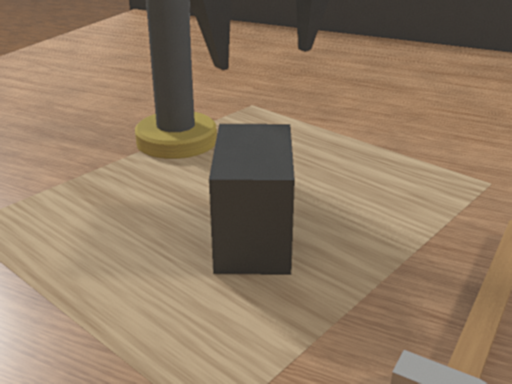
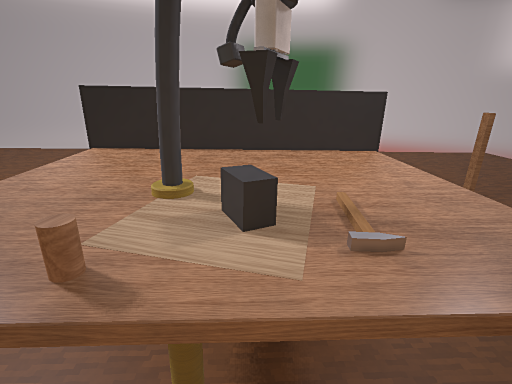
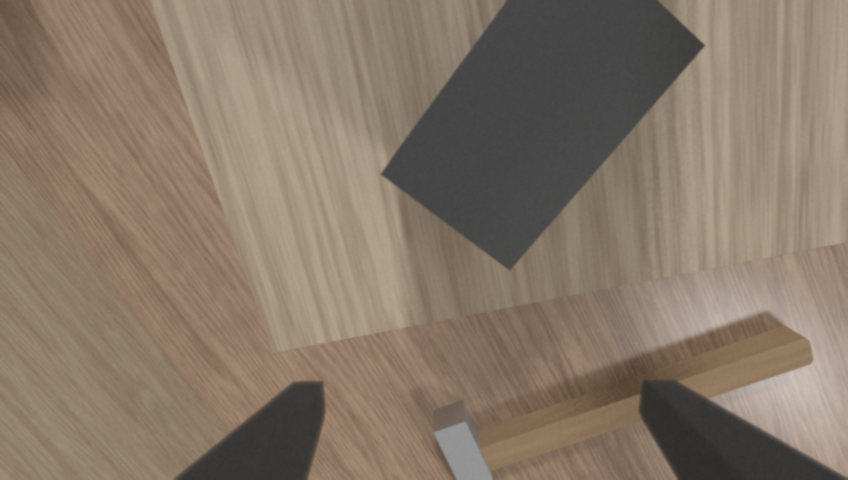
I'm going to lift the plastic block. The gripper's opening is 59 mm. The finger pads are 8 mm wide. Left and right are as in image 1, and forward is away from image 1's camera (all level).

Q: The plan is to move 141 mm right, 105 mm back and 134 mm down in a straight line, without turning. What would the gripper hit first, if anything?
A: Nothing
